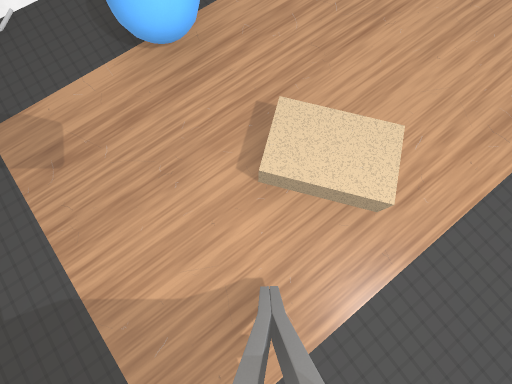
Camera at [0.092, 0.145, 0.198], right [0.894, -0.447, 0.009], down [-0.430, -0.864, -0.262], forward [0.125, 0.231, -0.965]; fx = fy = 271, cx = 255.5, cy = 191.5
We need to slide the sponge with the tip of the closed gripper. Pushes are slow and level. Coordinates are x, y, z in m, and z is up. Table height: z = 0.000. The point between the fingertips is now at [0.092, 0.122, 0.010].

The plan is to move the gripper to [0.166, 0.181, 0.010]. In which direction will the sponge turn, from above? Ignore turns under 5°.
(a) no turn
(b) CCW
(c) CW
a

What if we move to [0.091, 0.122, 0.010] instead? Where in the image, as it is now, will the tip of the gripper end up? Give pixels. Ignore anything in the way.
[268, 299]

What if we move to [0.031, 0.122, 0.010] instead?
[182, 345]
